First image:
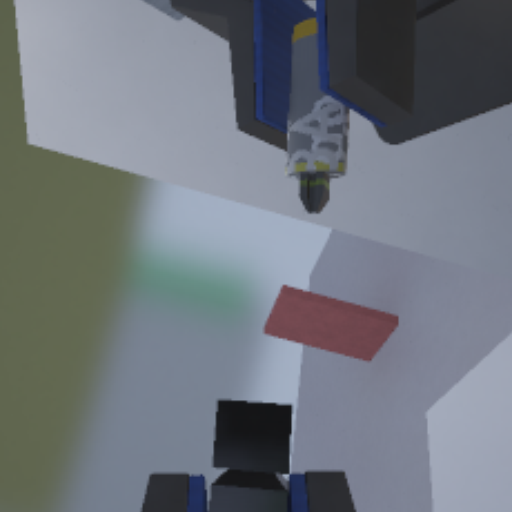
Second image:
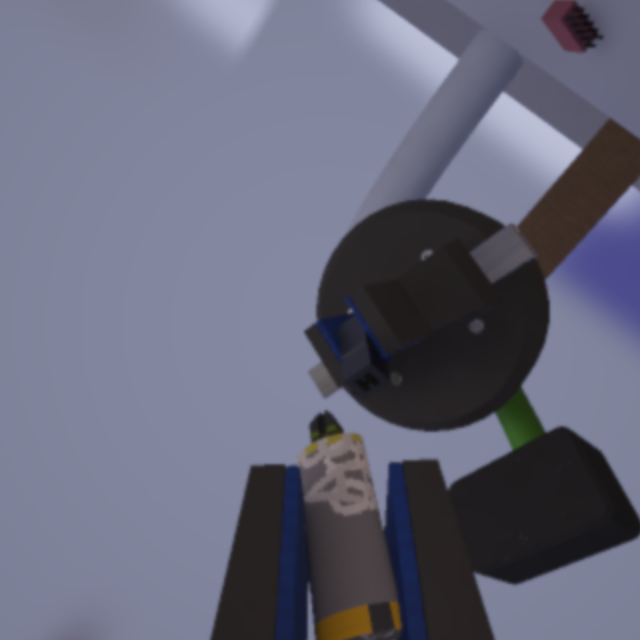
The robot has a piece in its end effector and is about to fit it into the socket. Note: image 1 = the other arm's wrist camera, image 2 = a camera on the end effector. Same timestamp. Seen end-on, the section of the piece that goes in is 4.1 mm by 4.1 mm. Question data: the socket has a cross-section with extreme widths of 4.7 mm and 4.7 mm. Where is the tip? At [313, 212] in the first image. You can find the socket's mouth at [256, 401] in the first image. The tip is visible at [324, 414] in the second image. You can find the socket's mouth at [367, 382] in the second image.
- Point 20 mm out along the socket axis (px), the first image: [267, 237]
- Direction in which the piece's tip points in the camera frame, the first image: [-0.06, 1.00, -0.02]
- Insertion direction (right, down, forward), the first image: [-0.07, 0.99, -0.15]
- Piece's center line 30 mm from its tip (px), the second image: [357, 624]
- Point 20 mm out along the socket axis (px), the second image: [378, 447]
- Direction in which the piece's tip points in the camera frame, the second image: [-0.13, -0.65, 0.75]
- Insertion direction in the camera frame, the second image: [-0.04, -0.57, 0.82]
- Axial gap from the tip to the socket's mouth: 32.1 mm
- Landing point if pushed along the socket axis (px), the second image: [318, 304]
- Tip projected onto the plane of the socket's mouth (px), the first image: [303, 405]
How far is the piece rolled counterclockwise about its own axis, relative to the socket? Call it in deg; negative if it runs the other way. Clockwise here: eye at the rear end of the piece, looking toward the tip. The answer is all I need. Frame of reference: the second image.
-17
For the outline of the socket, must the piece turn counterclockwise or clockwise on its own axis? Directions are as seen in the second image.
Counterclockwise
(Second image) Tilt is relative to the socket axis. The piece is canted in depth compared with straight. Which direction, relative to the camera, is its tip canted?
Toward the camera
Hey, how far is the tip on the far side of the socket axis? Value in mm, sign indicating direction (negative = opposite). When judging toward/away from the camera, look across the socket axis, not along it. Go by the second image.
-23.5
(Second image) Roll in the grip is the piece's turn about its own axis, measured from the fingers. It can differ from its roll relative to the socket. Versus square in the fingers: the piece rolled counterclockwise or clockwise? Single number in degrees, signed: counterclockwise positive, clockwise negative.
21
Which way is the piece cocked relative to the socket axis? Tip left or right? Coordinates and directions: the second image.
Left
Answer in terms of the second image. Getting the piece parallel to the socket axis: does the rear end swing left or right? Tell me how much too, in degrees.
Left, 4°
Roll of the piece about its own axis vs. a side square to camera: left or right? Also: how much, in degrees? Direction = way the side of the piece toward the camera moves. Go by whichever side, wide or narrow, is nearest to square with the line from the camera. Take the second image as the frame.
Unclear from this view: probably between 36° left and 0°. I'd look again from closer, or from another side.
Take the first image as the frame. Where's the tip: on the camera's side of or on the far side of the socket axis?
Far side
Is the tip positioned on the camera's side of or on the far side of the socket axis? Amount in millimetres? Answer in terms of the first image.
Far side, 24.4 mm
